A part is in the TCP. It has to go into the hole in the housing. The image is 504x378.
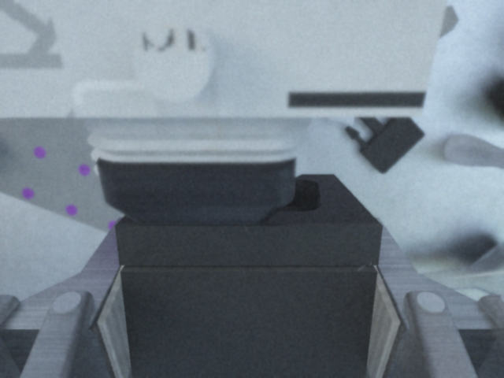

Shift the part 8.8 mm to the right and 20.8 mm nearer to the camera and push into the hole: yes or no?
No. That move goes the wrong way. Swing the part's back end 11 degrees further from the camera, pivoting on its tip. Move the part 8.8 mm to the right and 20.8 mm further from the camera. Then push it straight in.
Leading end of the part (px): [206, 197]
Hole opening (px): [248, 193]
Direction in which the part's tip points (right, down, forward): [0.00, 0.88, 0.47]
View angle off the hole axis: 73 degrees
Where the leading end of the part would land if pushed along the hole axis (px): [207, 226]
